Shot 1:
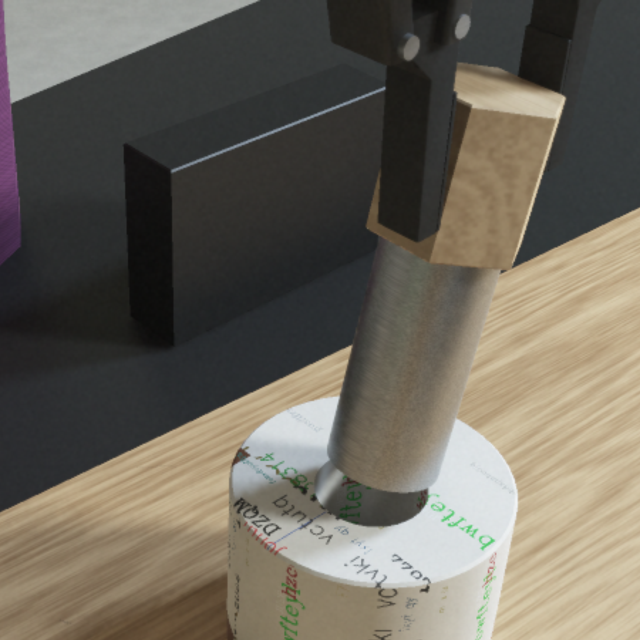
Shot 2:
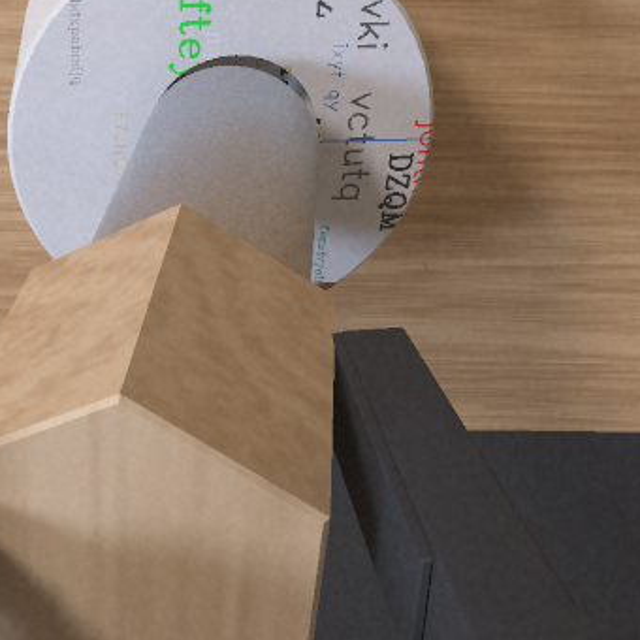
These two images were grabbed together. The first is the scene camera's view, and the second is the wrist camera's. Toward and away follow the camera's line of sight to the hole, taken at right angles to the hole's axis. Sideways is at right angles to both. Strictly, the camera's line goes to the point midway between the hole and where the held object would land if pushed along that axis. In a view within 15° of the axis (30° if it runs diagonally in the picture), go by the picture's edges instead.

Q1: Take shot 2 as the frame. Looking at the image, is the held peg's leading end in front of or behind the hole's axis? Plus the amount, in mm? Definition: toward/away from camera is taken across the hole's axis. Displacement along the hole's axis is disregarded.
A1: In front, 2.0 mm
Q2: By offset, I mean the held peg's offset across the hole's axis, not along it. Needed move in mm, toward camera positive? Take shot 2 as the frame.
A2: -2.0 mm
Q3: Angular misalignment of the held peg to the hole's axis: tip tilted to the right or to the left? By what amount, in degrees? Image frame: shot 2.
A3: Right, 12.2°
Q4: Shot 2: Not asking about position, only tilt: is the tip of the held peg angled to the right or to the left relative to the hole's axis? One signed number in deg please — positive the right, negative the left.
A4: +12.2
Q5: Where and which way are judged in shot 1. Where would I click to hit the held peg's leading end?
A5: (383, 460)
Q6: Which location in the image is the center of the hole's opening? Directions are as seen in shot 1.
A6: (371, 487)
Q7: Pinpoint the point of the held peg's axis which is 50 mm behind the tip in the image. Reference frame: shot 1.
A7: (432, 281)
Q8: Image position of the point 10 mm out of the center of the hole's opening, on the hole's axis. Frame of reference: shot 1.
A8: (374, 457)
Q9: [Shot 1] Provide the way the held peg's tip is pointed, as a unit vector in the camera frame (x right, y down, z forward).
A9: [-0.20, 0.85, 0.49]
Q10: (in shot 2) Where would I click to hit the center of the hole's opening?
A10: (231, 138)
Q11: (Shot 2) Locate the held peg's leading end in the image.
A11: (229, 151)
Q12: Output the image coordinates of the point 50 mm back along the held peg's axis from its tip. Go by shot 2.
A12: (190, 303)
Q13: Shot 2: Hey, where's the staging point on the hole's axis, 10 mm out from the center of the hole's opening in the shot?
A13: (239, 160)
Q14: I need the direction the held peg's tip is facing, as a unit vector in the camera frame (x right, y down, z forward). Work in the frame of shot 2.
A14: [0.23, -0.51, 0.83]
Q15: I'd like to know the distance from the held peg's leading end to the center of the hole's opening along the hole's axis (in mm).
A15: 9.4 mm
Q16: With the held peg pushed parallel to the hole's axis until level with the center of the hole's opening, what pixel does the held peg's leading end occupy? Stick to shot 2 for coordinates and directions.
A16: (222, 130)
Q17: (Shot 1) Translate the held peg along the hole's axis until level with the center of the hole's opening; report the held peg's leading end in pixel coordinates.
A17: (379, 487)
